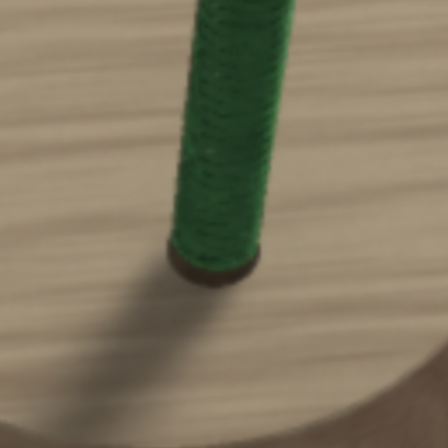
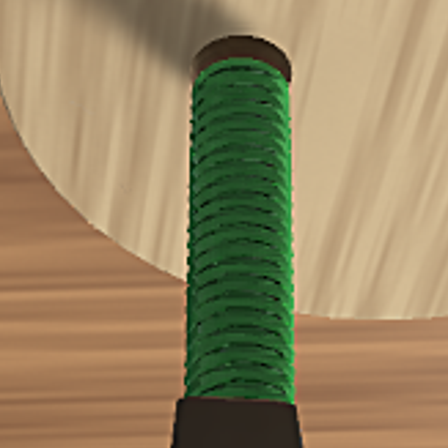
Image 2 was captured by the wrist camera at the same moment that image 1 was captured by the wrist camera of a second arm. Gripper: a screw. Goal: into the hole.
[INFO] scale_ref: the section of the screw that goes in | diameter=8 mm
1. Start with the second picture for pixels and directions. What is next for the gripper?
Swing the screw's back end 3 deg towards the camera, pivoting on its tip. Then push it straight in.
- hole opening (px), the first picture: (213, 249)
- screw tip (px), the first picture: (214, 236)
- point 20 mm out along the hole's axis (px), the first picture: (220, 100)
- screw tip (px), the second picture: (240, 90)
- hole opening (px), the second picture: (240, 74)
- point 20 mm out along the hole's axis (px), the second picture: (241, 261)
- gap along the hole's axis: 1.8 mm
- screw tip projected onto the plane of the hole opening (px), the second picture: (240, 75)
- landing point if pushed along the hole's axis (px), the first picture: (214, 249)
